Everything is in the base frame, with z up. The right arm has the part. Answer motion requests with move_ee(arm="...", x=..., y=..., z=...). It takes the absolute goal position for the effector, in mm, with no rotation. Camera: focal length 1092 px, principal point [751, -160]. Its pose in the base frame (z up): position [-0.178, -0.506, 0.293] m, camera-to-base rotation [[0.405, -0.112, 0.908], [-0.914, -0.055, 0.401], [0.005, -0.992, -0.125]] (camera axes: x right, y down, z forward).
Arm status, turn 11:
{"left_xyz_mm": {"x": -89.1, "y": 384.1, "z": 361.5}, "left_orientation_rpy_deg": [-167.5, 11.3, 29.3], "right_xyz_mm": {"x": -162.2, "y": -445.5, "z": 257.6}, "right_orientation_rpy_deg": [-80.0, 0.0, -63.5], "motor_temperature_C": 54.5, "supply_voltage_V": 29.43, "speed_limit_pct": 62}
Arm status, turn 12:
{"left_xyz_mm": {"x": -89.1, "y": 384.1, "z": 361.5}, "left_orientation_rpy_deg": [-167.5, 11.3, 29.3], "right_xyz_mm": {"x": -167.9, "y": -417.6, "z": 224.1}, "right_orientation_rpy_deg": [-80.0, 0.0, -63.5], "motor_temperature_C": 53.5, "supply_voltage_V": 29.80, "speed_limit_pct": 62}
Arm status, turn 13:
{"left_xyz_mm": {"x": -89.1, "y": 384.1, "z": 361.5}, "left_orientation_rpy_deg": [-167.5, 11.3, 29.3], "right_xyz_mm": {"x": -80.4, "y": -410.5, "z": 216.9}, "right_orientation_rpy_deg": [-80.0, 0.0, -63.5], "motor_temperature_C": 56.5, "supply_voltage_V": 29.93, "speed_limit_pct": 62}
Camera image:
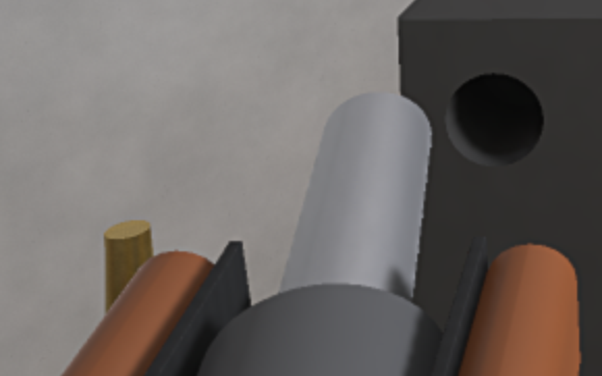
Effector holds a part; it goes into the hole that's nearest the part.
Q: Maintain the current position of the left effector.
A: move_ee(arm="left", x=-89.1, y=384.1, z=361.5)

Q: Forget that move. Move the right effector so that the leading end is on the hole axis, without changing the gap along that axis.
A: move_ee(arm="right", x=-73.4, y=-424.6, z=213.5)
